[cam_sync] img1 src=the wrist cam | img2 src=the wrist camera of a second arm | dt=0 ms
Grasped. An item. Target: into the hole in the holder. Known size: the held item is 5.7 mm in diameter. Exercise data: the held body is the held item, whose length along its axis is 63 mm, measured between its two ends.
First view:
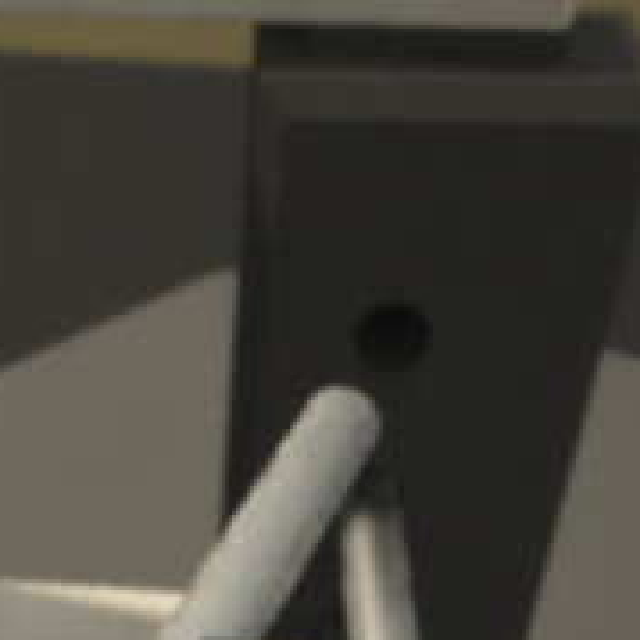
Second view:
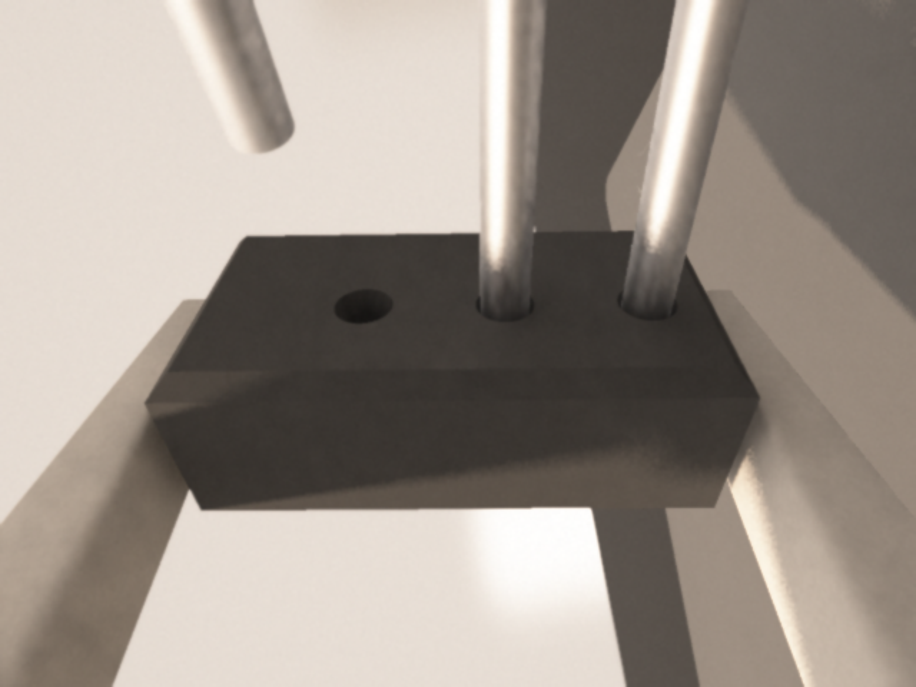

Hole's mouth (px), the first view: (391, 338)
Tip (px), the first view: (342, 422)
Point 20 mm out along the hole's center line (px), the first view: (410, 460)
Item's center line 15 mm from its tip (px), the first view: (279, 524)
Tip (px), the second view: (261, 130)
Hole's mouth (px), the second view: (363, 305)
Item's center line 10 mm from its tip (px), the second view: (214, 13)
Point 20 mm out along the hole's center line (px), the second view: (335, 135)
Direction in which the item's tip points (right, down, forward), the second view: [0.03, 0.51, 0.86]
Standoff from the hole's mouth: 22.7 mm
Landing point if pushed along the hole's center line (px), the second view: (312, 339)
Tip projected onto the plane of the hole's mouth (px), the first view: (328, 285)
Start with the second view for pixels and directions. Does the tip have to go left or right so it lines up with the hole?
Right
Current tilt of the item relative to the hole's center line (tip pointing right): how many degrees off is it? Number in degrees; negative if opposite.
6
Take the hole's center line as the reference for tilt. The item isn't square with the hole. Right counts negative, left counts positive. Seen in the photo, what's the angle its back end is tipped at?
6°
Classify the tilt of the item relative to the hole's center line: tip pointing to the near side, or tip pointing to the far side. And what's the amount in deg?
19° to the far side
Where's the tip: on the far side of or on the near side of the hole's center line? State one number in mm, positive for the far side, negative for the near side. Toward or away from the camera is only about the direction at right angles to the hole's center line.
-4.4
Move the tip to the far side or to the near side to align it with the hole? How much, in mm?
4.4 mm to the far side
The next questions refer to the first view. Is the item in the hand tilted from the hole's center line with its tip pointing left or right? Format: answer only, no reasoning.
Right
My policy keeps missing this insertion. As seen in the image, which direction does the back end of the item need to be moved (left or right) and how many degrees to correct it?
Right, 19 degrees
